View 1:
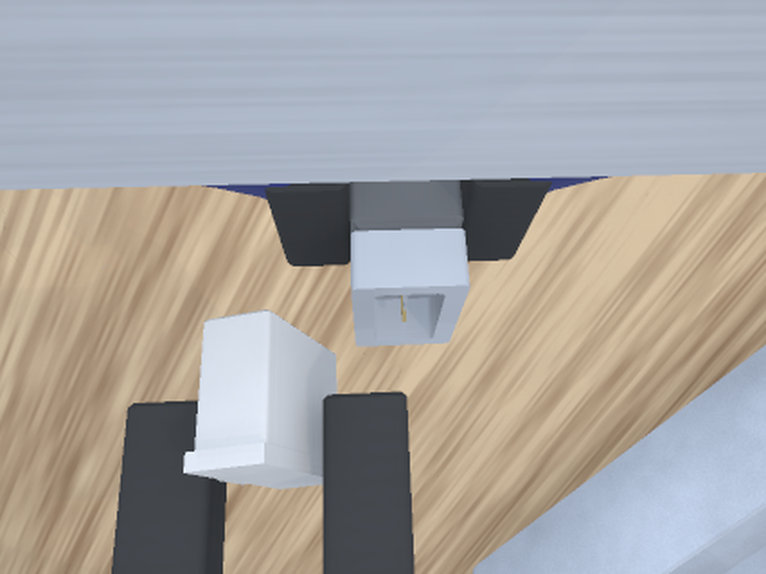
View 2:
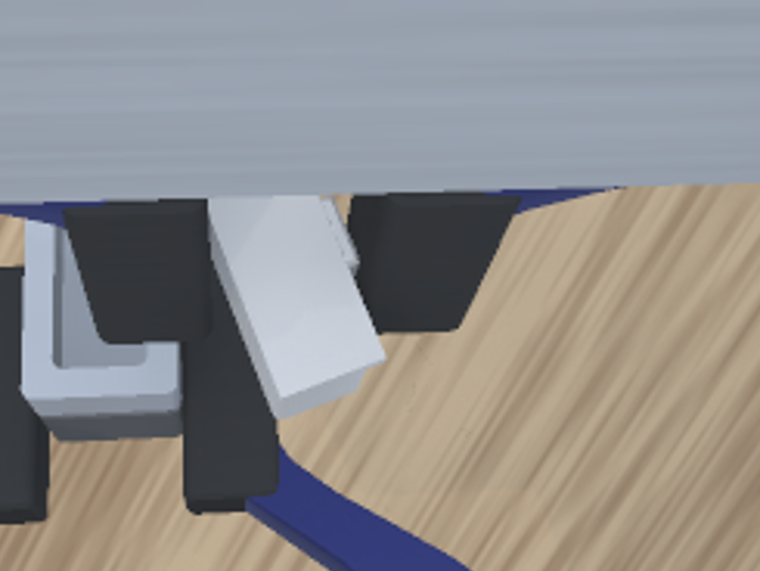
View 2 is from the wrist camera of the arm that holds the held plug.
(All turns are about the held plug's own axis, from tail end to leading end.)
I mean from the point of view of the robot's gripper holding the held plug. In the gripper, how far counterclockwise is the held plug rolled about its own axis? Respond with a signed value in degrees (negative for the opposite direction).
19
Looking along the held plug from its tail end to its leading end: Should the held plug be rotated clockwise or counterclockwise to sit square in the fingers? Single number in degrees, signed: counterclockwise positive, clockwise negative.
-19
